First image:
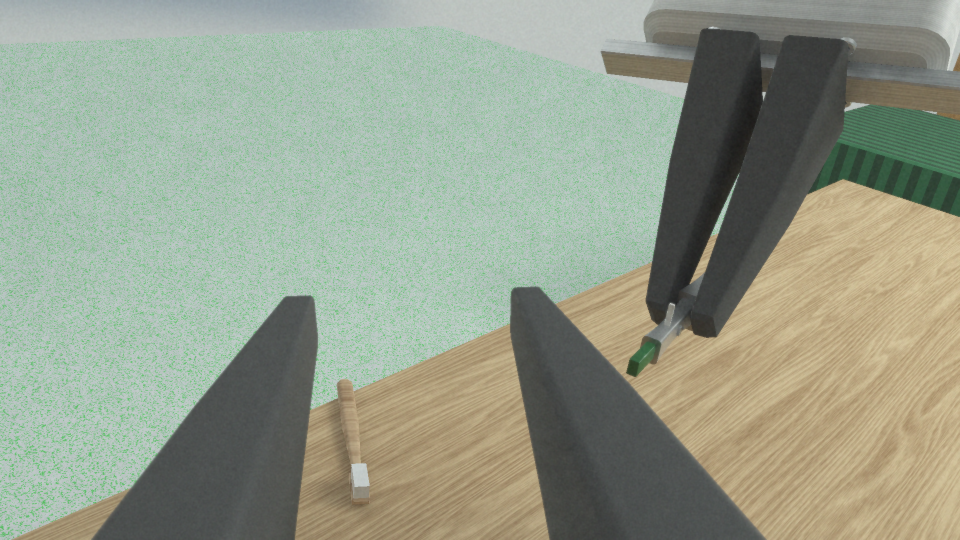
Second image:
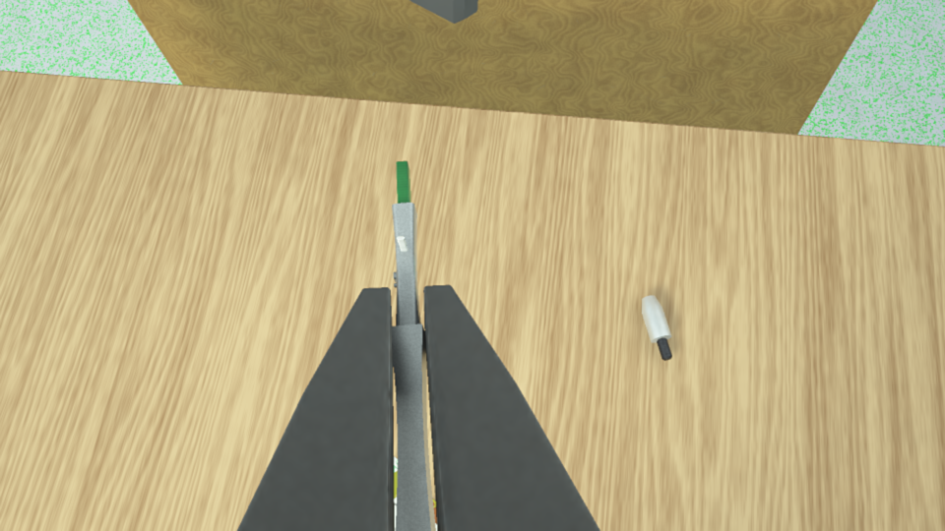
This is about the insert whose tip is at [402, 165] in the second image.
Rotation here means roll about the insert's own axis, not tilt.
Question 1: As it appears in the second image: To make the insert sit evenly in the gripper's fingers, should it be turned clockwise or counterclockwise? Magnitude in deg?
Clockwise, 7°
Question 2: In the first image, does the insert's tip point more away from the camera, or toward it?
Toward
